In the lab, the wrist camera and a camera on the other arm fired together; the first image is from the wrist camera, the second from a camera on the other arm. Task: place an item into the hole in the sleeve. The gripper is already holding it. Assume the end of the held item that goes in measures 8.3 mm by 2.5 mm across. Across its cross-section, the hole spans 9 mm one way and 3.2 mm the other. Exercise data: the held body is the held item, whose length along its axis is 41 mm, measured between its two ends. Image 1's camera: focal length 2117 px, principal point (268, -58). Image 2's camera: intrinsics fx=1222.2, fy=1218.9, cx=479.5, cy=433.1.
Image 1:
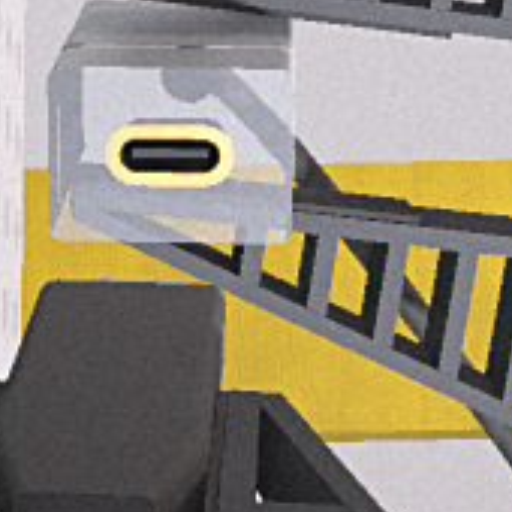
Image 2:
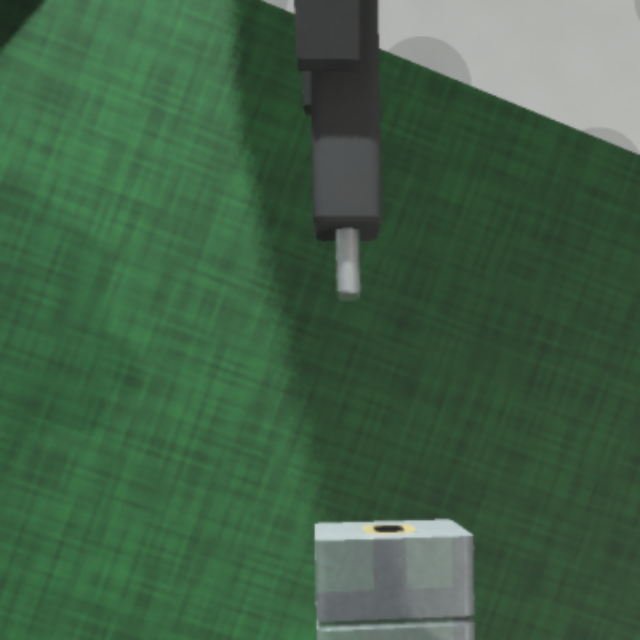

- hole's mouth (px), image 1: (170, 155)
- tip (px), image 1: (139, 293)
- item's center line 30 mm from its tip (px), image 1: (102, 453)
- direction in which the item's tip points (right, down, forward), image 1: [0.02, -0.17, 0.98]
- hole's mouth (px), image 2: (388, 529)
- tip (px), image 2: (348, 297)
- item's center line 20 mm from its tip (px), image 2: (344, 111)
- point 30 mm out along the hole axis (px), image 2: (383, 250)
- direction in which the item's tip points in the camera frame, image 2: [0.02, 1.00, 0.01]
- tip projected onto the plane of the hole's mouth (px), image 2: (352, 529)
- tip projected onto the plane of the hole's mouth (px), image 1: (162, 198)

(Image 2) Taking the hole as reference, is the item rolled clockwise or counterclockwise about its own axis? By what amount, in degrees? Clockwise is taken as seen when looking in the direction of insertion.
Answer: clockwise, 1 degree

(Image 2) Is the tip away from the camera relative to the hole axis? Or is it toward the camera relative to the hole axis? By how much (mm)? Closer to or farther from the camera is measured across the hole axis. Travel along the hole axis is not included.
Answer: away, 1 mm

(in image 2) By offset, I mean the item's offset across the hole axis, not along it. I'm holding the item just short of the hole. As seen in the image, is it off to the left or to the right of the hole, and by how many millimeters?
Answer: To the left, 4 mm

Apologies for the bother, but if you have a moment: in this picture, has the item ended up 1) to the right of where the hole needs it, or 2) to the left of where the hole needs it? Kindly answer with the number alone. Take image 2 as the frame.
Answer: 2
